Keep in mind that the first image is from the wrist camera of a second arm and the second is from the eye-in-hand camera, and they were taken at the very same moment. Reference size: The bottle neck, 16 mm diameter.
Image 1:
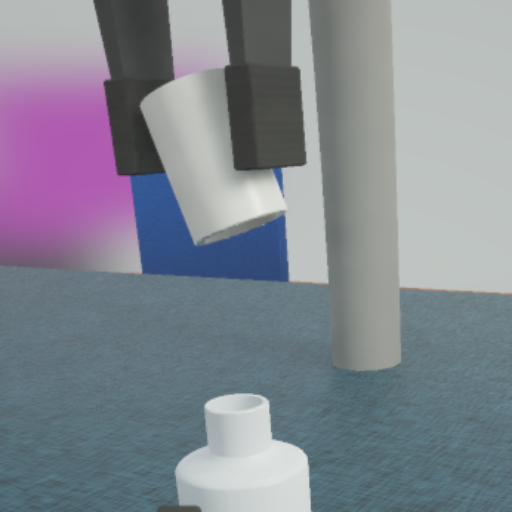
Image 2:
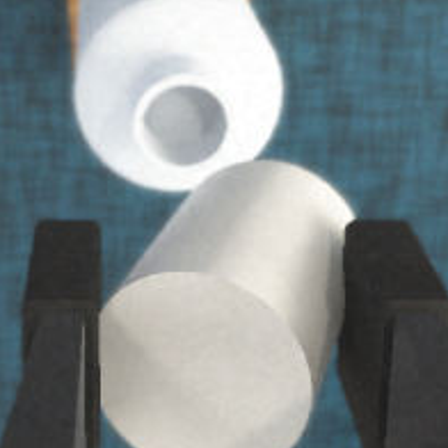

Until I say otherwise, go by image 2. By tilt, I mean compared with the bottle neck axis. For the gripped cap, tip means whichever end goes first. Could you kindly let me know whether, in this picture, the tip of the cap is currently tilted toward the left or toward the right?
The tip is tilted toward the right.

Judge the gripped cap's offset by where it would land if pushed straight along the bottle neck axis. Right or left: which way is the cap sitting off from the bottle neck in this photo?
right

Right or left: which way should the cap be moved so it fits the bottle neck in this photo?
left

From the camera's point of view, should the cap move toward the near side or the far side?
Toward the near side.

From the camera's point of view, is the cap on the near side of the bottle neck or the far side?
The far side.

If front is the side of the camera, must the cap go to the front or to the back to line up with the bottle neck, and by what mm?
To the front, 3.0 mm.
